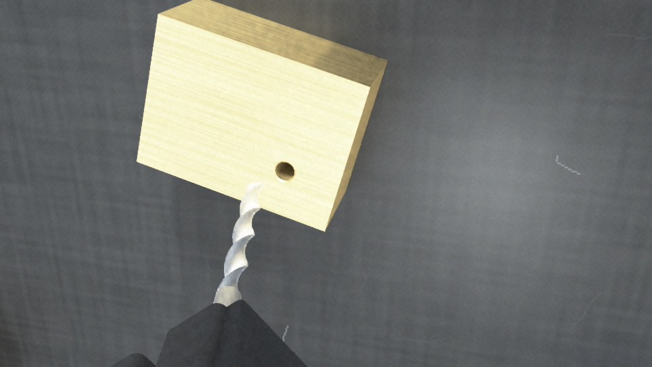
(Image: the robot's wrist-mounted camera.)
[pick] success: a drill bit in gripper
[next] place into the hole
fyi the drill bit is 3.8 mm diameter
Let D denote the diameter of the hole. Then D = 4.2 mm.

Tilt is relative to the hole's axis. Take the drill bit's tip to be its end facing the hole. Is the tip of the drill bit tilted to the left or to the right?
The tip is tilted to the left.

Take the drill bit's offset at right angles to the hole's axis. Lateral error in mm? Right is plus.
-3.3 mm

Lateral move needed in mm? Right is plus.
3.3 mm

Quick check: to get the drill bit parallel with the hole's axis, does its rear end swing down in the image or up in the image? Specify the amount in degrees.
up, 1°

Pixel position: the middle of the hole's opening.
(284, 172)

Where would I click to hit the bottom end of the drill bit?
(255, 186)

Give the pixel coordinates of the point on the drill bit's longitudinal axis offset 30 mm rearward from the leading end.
(234, 273)

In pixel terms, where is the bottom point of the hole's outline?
(284, 181)

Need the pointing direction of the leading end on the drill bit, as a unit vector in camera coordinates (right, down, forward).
[0.01, -0.44, 0.90]

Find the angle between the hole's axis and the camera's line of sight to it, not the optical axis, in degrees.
30°

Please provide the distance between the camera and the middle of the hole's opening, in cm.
13.7 cm

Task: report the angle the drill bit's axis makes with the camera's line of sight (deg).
27°

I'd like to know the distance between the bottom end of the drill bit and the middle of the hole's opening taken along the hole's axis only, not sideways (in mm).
8.4 mm

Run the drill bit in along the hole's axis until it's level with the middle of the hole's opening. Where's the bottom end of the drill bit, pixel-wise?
(269, 169)
